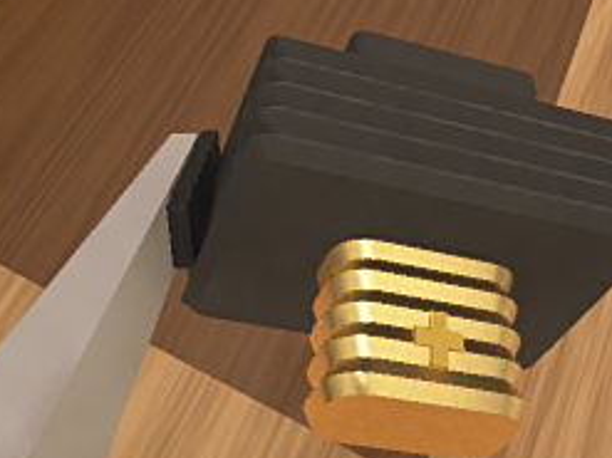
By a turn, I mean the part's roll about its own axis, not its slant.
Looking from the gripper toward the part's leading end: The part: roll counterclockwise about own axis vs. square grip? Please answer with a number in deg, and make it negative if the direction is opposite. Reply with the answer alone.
-22
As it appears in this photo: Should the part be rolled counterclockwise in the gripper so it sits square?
Yes
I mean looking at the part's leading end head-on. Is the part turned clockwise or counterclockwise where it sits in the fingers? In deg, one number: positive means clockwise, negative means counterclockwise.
-22
